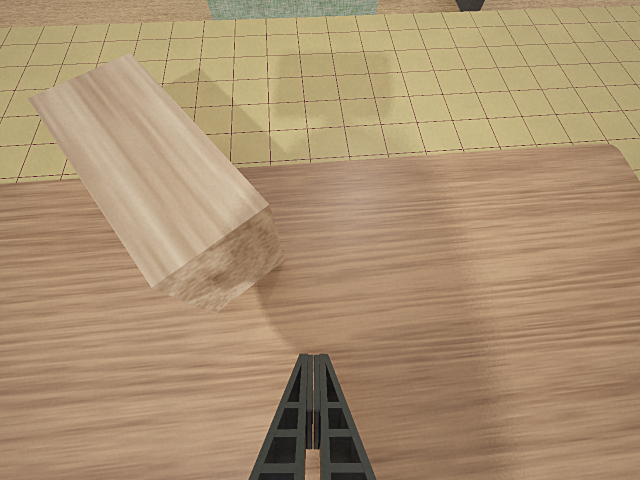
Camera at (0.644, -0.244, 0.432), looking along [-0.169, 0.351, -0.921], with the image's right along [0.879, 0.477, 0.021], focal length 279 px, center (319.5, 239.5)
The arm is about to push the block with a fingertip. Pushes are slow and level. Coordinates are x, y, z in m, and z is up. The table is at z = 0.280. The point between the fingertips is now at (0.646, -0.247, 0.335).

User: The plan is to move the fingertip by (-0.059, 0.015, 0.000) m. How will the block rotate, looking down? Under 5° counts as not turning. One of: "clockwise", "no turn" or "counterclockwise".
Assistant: no turn
